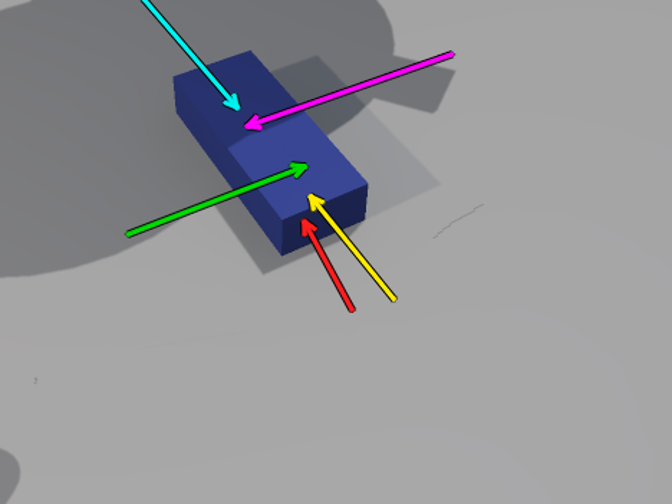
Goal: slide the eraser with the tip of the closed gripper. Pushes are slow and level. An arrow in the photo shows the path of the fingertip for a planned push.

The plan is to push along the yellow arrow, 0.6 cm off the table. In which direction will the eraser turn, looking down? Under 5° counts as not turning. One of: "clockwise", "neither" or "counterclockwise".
neither
